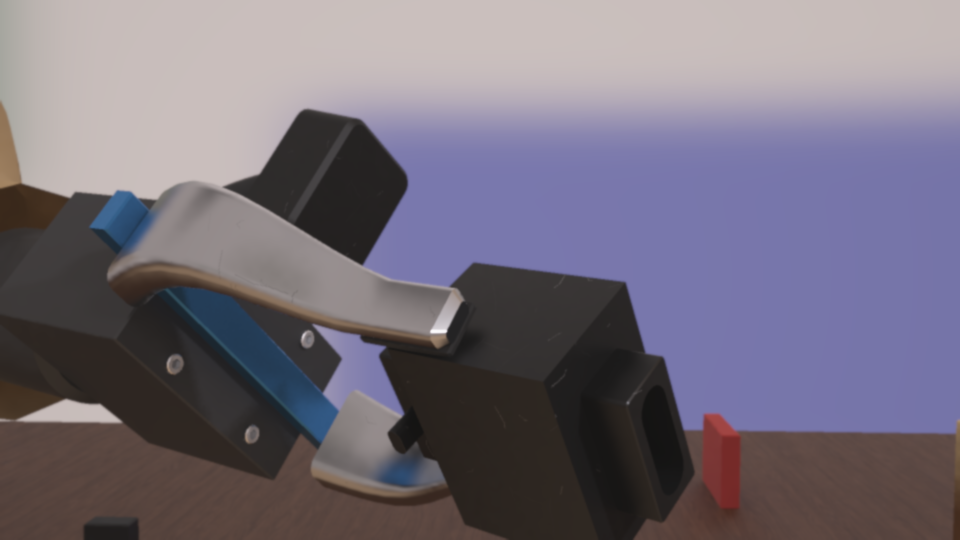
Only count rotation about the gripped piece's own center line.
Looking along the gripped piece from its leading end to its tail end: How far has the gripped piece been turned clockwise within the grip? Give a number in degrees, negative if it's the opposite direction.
17
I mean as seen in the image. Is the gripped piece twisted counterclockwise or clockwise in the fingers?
clockwise
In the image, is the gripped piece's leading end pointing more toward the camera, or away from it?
toward
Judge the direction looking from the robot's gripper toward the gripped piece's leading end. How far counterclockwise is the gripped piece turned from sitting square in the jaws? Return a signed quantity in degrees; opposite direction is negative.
17
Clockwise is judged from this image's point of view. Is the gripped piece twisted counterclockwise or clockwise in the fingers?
clockwise
